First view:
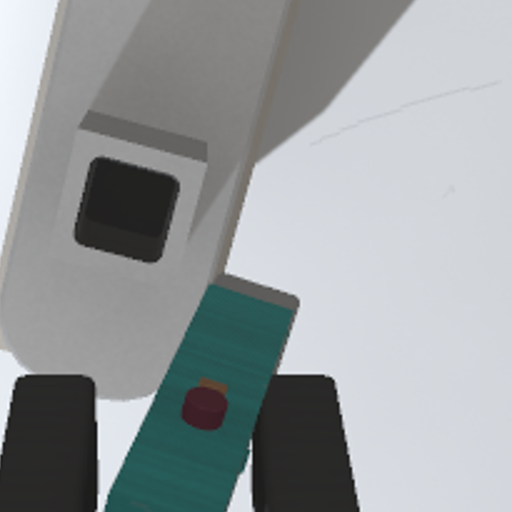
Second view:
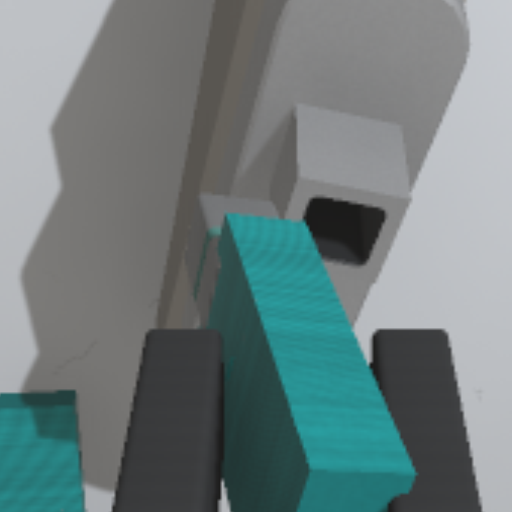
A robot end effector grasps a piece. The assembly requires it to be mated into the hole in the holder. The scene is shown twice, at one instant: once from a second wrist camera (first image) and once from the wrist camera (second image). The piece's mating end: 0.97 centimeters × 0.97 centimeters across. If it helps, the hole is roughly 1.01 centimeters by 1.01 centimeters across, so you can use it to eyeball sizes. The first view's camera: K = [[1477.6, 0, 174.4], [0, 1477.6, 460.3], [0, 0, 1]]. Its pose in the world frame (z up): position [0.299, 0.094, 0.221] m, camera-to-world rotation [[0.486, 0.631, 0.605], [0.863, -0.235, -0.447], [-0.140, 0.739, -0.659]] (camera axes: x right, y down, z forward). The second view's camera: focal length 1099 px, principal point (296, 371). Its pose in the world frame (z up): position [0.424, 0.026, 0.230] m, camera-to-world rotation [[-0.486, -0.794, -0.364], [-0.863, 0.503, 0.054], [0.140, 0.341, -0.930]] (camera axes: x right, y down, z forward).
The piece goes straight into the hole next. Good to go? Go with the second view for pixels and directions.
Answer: No. Tilt the piece's back end 11° to the left and 10° away from the viewer, pivoting on its leading end. Shift the piece 14.1 mm to the right and 10.2 mm away from the viewer. Then push it straight in.
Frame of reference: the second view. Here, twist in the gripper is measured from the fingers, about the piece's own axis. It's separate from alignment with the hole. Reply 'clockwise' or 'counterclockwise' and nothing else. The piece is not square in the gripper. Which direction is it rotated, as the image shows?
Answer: clockwise
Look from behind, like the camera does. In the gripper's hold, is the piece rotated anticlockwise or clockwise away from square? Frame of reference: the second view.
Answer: It's rotated clockwise by 14 degrees.
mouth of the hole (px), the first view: (126, 210)
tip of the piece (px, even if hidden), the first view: (249, 320)
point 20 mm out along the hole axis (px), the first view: (116, 247)
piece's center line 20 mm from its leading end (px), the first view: (215, 404)
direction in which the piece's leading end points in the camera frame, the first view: [0.21, -0.50, 0.84]
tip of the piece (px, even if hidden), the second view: (228, 231)
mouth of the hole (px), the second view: (338, 232)
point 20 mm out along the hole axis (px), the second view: (346, 340)
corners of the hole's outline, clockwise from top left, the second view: (312, 196), (386, 211), (363, 266), (293, 253)
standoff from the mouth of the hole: 11.1 mm
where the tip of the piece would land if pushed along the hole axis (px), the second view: (230, 173)
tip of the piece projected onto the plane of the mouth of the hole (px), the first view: (246, 295)
